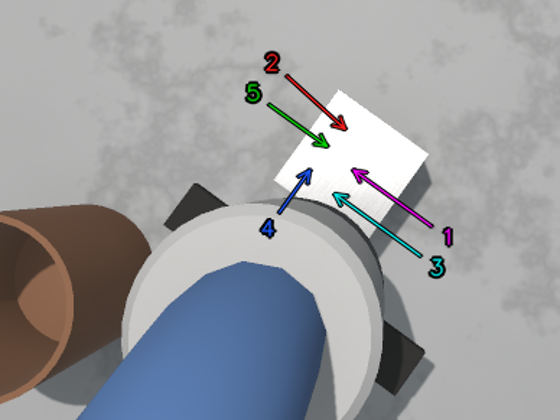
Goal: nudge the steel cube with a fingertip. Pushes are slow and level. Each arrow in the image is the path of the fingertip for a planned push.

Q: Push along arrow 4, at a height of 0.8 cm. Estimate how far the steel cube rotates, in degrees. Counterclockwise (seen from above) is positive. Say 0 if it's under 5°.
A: -10

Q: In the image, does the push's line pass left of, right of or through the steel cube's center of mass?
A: Left of it

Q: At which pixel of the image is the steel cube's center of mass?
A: (354, 167)

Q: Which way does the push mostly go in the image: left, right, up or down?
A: up

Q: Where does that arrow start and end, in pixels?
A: From (279, 212) to (309, 170)
